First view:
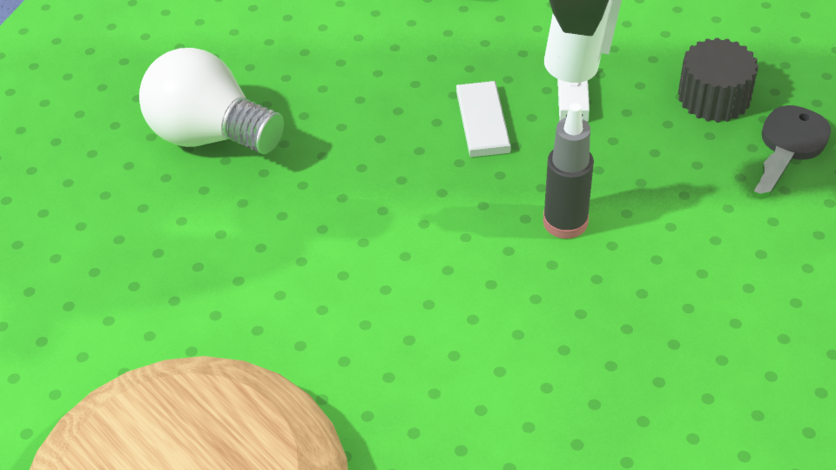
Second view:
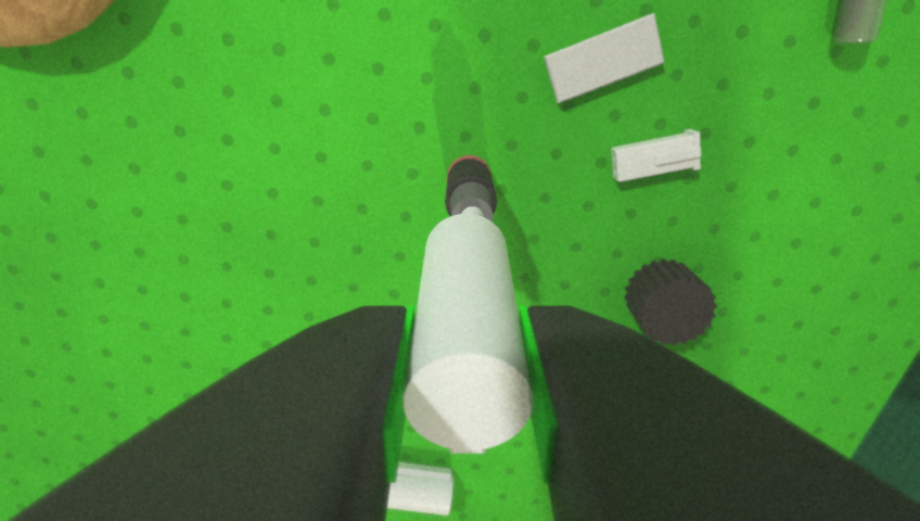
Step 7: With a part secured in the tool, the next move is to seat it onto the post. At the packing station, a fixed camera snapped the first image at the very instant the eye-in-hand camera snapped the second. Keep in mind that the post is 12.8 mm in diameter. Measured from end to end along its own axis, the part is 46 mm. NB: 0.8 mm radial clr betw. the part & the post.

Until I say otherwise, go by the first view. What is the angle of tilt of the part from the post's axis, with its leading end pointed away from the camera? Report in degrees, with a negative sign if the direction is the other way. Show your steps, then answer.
Leading end at (571, 64)
10 mm back along its center line: (575, 41)
If it were straight, that would be at (572, 40)
The difference has a component of 0.3 px closer to the camera
At about 2.12 px/mm, that's 0.3 / 2.12 = 0.1 mm
Its tail end leans asin(0.1 / 10) = 1° that way, so its leading end points farther from the camera
So: 1
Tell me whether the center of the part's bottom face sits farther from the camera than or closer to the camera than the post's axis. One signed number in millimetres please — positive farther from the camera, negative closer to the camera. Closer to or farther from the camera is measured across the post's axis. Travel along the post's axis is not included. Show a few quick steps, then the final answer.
The first view: leading end at (571, 64), post at (575, 107)
The second view: leading end at (466, 250), post at (473, 229)
Let g be the gap along the axis, d the offset away from the first view's camera, and s the offset to the right in the first view
s ≈ -2.5 mm
In the first view it looks 13.6 mm out along the axis: 0.72 g + 0.7 d = 13.6
In the second view it looks -1.9 mm across the axis (right is positive): 1.0 d + 0.03 s = -1.9
Solving: g = 20.7 mm, d = -1.8 mm
So: -1.8
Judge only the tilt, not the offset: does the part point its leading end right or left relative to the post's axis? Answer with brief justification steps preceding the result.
Leading end at (571, 64)
10 mm back along its center line: (575, 41)
If it were straight, that would be at (572, 40)
The difference has a component of 3.0 px right
At about 3.19 px/mm, that's 3.0 / 3.19 = 0.9 mm
Its tail end leans asin(0.9 / 10) = 5° that way, so its leading end points left
So: Left
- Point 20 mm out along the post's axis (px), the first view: (578, 62)
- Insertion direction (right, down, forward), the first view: [0.03, 0.64, 0.76]
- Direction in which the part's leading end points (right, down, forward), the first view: [-0.06, 0.62, 0.78]
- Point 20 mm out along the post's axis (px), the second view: (475, 258)
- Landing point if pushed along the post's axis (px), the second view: (465, 221)
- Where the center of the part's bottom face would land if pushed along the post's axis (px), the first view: (567, 110)
